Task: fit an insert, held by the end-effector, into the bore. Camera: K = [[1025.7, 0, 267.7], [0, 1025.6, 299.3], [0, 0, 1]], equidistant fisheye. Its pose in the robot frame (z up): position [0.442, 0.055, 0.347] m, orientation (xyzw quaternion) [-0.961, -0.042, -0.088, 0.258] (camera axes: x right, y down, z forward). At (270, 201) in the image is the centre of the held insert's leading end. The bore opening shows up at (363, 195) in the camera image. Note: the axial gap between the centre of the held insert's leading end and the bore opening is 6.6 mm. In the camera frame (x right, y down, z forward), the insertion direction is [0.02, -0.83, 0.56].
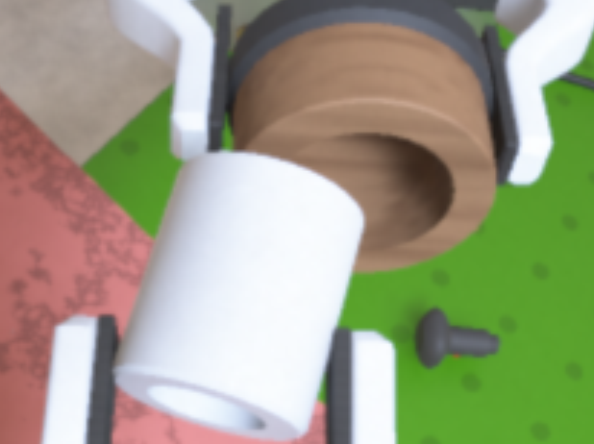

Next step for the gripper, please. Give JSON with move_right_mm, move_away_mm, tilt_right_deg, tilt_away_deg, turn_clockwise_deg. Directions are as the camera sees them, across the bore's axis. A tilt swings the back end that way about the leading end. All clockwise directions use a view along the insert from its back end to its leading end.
{"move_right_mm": 12.7, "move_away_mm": 6.9, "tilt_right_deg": 15, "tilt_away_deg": -15, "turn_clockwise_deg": 0}
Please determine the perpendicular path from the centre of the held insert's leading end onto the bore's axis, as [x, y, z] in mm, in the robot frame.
[14.0, -0.3, -3.7]
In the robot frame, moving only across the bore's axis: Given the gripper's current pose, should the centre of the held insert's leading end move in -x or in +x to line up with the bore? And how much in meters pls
+x, 0.0140 m
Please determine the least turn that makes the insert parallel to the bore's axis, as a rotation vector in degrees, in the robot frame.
[-17, 1, 12]
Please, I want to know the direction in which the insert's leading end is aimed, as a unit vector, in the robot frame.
[0.20, 0.95, 0.23]
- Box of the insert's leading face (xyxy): [179, 152, 363, 244]
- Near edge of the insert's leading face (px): (258, 155)
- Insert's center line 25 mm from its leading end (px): (215, 378)
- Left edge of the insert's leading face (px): (180, 180)
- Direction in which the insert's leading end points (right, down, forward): [0.27, -0.91, 0.31]
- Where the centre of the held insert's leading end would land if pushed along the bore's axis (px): (271, 164)
